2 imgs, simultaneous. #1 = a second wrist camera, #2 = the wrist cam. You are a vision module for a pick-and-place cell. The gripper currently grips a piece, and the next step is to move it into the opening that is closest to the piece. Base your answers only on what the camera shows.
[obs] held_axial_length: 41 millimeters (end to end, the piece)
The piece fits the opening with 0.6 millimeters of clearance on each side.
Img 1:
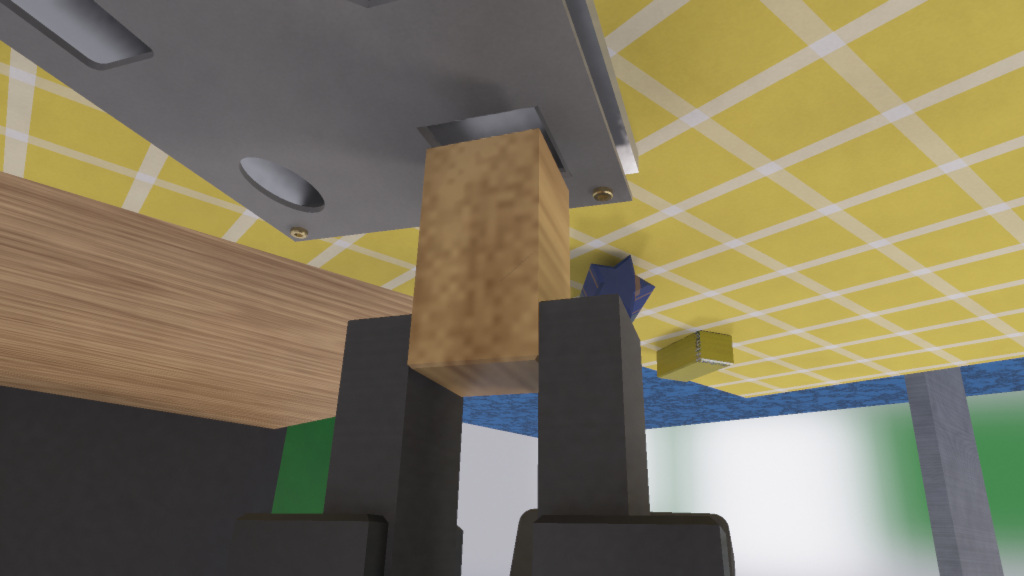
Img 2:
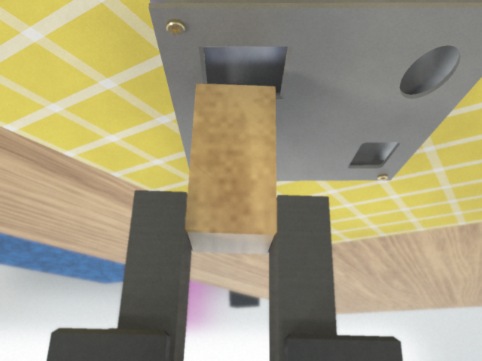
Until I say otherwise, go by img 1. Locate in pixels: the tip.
(501, 168)

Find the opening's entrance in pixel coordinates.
(498, 153)

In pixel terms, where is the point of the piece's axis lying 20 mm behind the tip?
(498, 265)

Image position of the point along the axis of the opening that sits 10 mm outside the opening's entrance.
(494, 197)

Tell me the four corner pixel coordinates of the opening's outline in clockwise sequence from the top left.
(423, 130), (533, 110), (566, 174), (469, 188)

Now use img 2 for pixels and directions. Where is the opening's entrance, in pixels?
(245, 75)

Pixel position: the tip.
(235, 105)

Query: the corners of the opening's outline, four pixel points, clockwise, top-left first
(203, 49), (288, 49), (280, 97), (208, 97)

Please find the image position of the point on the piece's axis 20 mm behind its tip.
(233, 168)

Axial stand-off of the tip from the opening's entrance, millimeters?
6.9 mm

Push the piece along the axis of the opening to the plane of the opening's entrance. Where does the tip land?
(234, 85)

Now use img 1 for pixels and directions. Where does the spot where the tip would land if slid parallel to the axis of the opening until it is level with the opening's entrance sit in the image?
(503, 137)

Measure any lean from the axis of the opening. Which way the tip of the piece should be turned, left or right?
It should be turned to the right.

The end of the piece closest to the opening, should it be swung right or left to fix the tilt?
It should be swung right.

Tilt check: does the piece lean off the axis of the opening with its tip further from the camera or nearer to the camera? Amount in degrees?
Further, 1°

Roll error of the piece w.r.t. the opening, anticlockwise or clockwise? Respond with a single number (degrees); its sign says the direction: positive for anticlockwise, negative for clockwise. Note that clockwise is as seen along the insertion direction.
-1

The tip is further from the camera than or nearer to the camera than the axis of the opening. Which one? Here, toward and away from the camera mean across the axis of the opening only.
Nearer

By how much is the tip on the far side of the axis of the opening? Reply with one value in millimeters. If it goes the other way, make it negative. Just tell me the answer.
-5.4

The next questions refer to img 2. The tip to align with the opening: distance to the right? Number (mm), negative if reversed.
3.0

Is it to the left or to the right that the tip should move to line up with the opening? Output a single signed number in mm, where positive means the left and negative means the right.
-3.0
